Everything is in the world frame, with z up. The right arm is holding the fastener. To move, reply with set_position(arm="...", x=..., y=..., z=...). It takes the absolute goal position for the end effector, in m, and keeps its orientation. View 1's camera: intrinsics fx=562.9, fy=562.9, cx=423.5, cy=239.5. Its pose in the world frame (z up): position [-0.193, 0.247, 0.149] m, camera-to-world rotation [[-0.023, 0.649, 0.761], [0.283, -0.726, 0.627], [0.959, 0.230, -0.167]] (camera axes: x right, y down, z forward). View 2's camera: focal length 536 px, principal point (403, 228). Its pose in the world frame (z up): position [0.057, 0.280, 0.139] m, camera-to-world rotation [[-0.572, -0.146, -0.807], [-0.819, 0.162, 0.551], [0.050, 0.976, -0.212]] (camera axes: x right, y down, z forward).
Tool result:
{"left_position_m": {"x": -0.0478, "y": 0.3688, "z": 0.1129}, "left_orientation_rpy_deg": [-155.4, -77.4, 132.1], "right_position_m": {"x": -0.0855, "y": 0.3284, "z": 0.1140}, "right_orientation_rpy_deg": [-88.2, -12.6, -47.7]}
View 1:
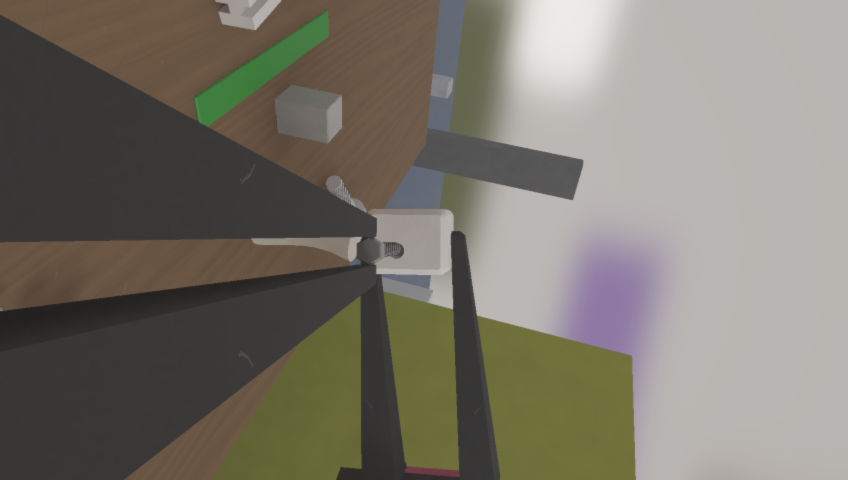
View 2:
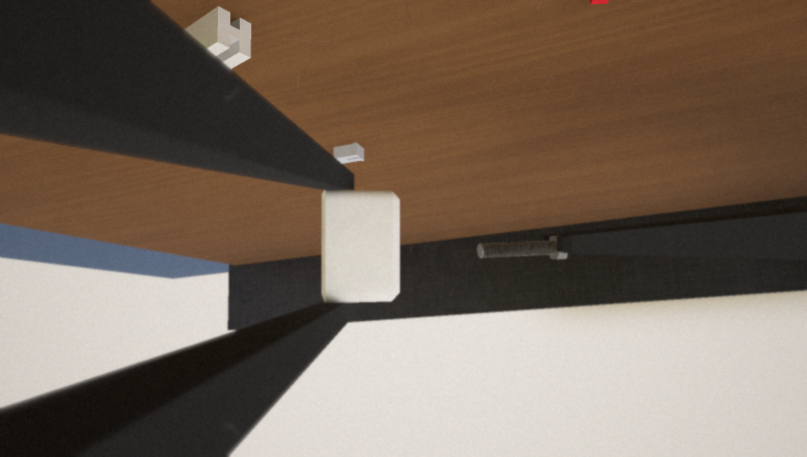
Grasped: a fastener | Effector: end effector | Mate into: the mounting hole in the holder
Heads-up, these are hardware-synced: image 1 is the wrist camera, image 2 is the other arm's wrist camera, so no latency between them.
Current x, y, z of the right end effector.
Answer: {"x": -0.0855, "y": 0.3284, "z": 0.1140}
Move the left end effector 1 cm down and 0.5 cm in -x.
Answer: set_position(arm="left", x=-0.0528, y=0.3688, z=0.1029)
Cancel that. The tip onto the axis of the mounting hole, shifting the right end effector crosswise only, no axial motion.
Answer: set_position(arm="right", x=-0.0834, y=0.3262, z=0.1098)
